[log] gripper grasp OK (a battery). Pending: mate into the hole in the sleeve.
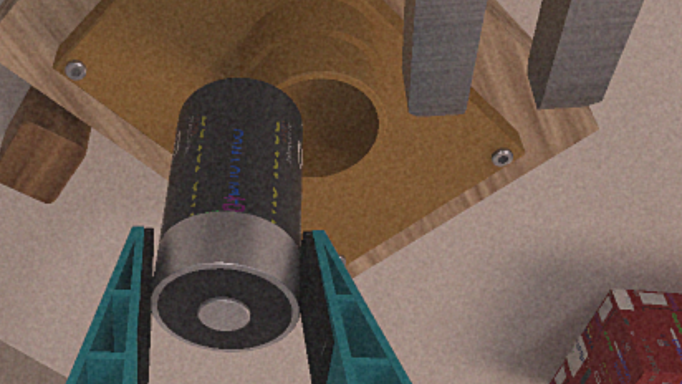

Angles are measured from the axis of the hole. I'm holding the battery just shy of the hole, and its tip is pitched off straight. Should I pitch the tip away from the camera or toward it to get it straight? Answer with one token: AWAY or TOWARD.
AWAY
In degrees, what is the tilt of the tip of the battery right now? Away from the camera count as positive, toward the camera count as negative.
-4°
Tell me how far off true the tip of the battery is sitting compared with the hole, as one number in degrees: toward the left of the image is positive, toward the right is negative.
-3°
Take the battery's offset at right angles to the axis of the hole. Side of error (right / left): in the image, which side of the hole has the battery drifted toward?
Left
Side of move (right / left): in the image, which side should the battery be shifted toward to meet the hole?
Right
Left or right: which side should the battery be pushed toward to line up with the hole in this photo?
right
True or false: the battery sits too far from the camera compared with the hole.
False
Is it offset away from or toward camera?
Toward
